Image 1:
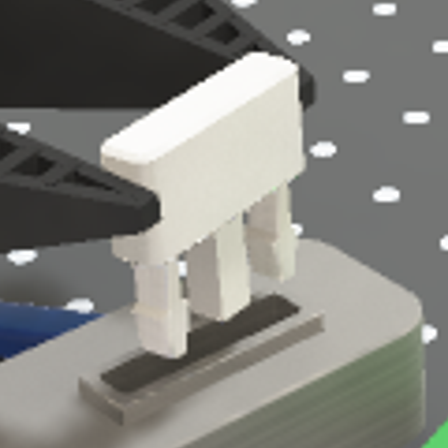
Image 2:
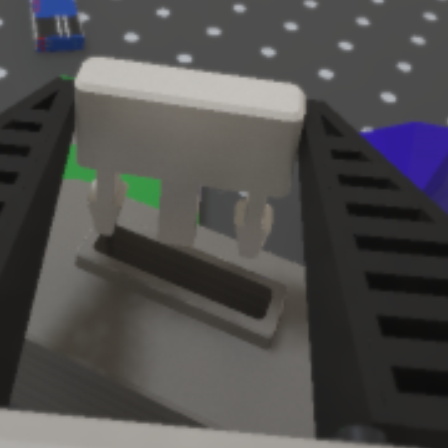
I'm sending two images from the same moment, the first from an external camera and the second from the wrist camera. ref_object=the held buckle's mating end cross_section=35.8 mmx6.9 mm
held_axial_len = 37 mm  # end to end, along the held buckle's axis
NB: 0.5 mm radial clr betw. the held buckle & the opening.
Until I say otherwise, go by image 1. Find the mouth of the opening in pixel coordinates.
[202, 342]

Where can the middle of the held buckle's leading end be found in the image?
[220, 309]

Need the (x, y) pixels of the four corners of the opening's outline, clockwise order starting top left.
[95, 376], [275, 291], [304, 310], [124, 396]

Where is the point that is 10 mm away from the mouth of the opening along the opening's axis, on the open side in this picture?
[197, 290]

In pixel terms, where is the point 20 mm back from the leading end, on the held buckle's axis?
[210, 200]

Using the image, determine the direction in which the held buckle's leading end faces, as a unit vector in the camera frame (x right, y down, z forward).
[0.02, 0.83, 0.56]

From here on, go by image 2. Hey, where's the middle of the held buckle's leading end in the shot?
[177, 232]

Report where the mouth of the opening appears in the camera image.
[181, 268]

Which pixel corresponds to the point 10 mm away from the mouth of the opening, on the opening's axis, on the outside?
[186, 232]

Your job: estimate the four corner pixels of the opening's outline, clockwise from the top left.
[109, 221], [275, 289], [263, 322], [90, 248]

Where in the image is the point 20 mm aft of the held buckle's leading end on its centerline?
[184, 157]

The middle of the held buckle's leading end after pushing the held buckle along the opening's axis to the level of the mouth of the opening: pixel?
[174, 255]

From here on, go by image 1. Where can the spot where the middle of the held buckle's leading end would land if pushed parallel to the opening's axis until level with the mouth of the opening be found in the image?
[223, 342]

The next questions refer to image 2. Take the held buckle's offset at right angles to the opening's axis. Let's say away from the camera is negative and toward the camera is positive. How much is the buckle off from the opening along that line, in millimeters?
-3 mm

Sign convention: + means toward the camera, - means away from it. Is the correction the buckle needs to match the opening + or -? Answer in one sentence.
The correction is +.

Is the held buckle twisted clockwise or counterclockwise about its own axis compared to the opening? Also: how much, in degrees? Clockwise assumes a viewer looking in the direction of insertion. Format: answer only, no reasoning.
15° counterclockwise

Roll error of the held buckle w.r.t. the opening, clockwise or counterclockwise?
Counterclockwise

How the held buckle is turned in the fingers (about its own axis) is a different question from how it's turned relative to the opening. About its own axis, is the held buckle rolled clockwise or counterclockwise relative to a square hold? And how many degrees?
5° clockwise

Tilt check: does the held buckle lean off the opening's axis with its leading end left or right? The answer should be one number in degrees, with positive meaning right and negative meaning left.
2

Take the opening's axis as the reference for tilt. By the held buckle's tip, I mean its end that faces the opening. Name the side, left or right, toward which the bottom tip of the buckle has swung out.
right

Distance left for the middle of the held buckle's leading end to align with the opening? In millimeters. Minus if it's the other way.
-2

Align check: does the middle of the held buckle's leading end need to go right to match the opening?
Yes
